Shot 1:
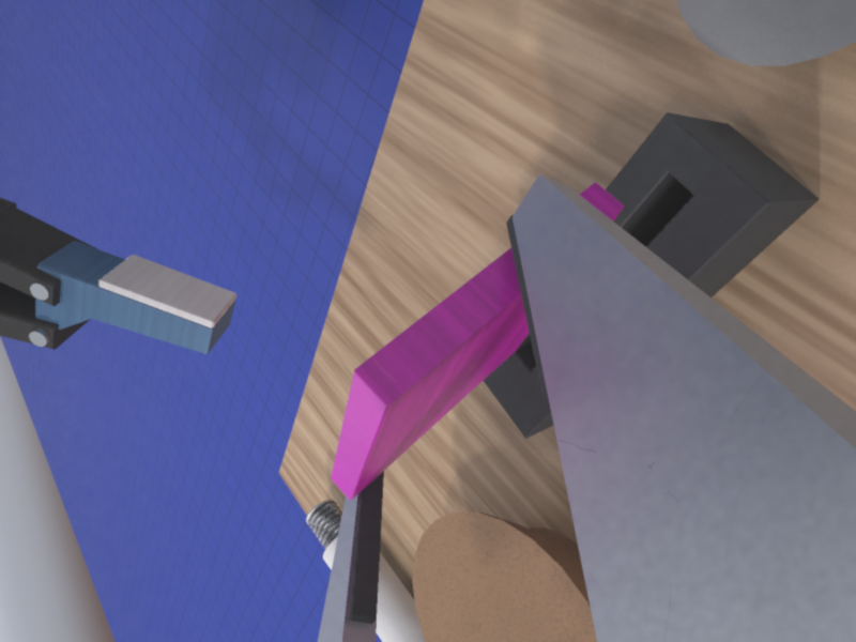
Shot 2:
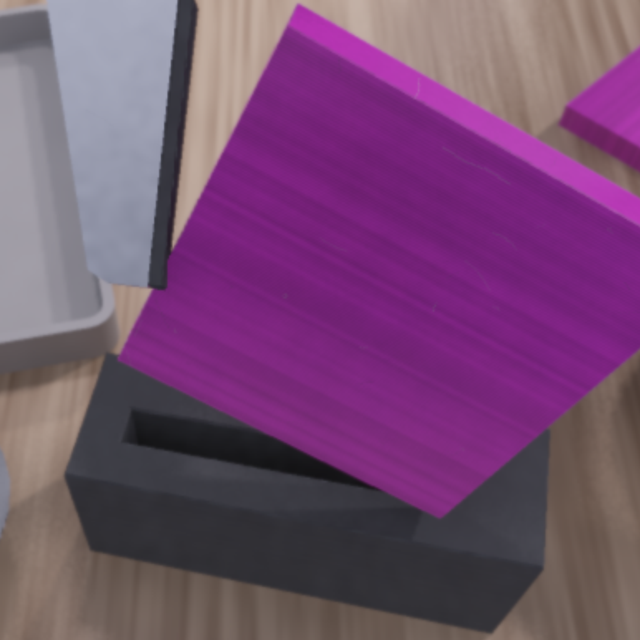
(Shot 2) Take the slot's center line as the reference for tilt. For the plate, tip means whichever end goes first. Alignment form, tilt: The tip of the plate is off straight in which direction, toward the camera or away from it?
The tip is off straight by 11° toward the camera.

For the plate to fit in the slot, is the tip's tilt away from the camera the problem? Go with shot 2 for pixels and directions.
No

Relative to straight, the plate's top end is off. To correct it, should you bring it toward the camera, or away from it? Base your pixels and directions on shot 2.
toward

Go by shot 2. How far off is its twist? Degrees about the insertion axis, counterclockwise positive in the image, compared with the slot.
-3

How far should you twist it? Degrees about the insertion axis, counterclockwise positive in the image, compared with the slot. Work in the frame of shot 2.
+3

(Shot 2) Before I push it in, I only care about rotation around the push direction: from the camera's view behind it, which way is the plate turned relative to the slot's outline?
Clockwise

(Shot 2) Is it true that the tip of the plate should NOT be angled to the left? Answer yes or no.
yes

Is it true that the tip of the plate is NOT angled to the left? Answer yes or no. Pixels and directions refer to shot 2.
no

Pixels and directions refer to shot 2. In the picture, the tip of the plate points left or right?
left

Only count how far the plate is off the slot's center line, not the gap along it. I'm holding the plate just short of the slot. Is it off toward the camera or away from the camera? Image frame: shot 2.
It's off toward the camera.

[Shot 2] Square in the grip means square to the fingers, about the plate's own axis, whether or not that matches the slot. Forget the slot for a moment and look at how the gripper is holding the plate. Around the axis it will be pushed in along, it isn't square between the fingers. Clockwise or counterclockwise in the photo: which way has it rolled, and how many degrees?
clockwise, 3 degrees

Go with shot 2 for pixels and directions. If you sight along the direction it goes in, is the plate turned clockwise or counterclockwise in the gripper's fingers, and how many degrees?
Clockwise, 3 degrees

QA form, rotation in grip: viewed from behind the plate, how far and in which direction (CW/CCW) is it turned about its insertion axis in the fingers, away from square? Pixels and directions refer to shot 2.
3° CW
